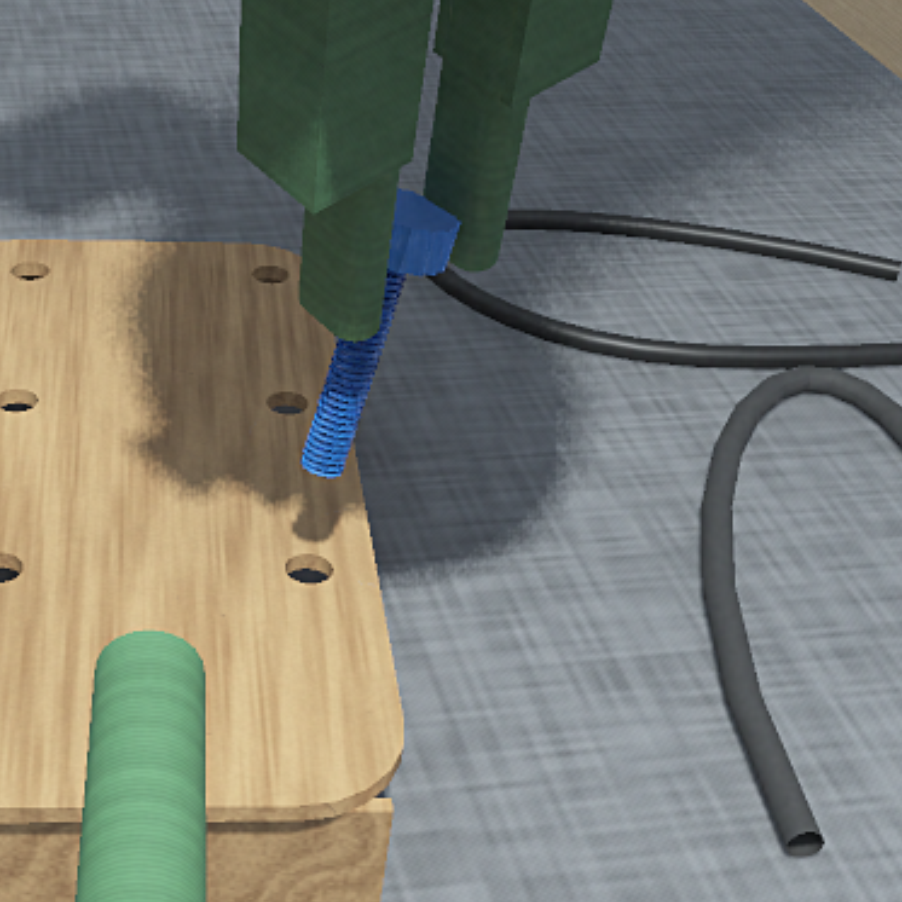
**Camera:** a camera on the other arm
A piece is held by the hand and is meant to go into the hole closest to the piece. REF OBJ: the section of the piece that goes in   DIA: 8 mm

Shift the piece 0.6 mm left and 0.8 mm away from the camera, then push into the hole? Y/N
No. Tilt the piece's rear end 11° left and 7° toward the camera, pivoting on its tip. Then make that move, and push it straight in.
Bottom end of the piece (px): [321, 467]
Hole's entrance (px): [309, 568]
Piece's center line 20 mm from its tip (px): [353, 366]
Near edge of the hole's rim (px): [307, 583]
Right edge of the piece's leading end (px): [341, 472]
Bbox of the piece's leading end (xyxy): [300, 455, 341, 478]
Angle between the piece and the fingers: 25°
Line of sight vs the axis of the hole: 52°
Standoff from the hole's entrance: 23.5 mm
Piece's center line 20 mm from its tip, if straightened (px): [329, 369]
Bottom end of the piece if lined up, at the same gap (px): [318, 464]
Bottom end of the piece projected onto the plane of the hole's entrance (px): [312, 571]
